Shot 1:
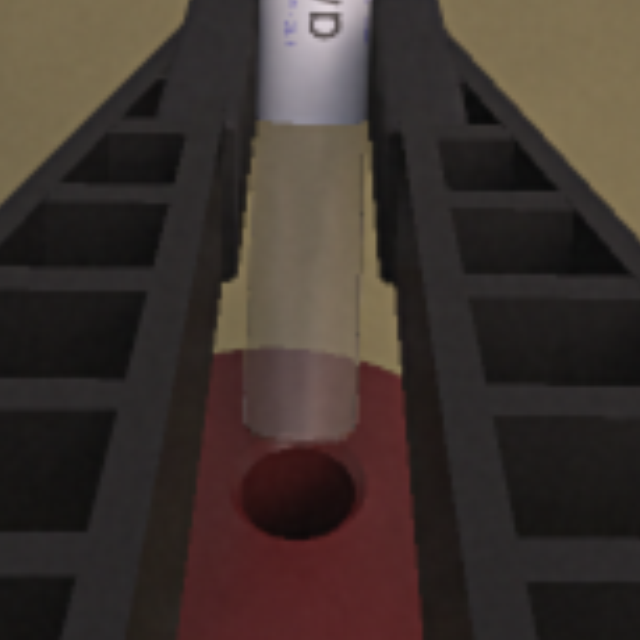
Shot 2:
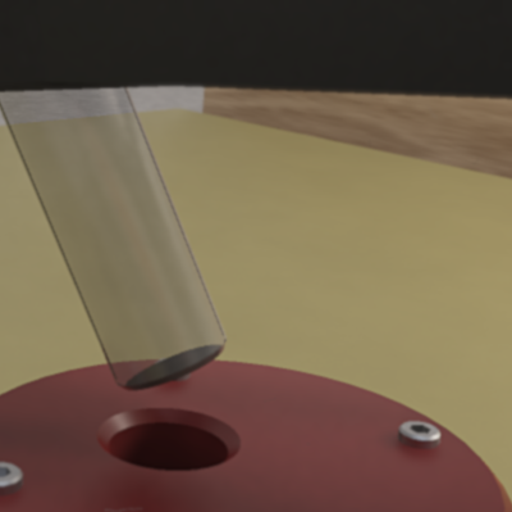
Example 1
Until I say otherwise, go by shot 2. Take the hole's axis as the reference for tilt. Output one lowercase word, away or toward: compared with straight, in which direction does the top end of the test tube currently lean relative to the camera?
away

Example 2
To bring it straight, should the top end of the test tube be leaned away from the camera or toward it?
Lean it 8 degrees toward the camera.

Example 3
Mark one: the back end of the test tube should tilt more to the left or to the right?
right

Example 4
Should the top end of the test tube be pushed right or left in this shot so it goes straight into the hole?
Right.
